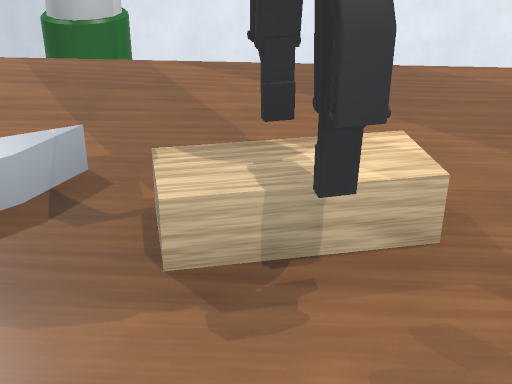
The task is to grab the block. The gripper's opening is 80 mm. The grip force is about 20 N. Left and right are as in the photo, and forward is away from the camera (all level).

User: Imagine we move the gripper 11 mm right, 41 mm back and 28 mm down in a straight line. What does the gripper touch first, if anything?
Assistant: The block
